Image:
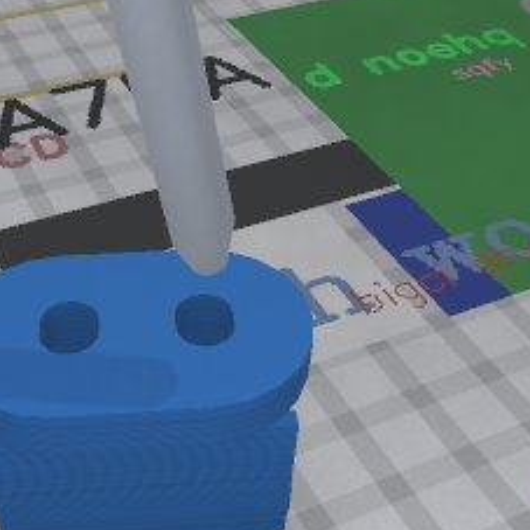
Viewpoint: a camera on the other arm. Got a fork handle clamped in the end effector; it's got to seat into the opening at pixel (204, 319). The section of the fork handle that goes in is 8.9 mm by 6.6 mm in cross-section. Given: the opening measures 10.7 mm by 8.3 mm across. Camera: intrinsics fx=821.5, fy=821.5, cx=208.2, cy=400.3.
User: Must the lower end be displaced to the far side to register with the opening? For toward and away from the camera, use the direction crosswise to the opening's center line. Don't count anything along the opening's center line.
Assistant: yes
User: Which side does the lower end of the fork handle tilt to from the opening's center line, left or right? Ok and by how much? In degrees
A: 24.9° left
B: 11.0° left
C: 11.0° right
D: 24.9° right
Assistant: C
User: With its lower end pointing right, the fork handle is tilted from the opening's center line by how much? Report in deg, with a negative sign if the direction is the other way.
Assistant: 11.0
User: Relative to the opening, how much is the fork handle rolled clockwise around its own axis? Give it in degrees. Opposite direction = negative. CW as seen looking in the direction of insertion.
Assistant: 13.3
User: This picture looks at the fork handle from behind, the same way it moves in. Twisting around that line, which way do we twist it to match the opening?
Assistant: Counterclockwise.
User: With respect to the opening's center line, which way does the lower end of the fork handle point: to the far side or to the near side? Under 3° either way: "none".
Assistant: none
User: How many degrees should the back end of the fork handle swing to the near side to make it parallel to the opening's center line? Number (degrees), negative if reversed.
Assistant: 1.6
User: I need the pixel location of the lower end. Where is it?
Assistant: (210, 259)
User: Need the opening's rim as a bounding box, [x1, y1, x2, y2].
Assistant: [175, 294, 234, 346]
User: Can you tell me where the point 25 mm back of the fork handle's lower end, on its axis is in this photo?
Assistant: (160, 43)
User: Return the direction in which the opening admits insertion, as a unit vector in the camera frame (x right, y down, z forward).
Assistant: [-0.01, 0.65, 0.76]
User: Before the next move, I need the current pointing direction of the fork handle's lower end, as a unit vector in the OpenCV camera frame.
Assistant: [0.18, 0.66, 0.73]
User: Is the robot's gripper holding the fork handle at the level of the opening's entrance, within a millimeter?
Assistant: no
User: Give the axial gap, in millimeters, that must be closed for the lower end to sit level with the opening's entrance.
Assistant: 21.1 mm
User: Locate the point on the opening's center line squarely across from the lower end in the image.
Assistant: (205, 194)
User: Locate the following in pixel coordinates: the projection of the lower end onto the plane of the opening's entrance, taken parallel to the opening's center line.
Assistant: (209, 384)
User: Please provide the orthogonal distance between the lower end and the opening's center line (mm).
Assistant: 12.4 mm
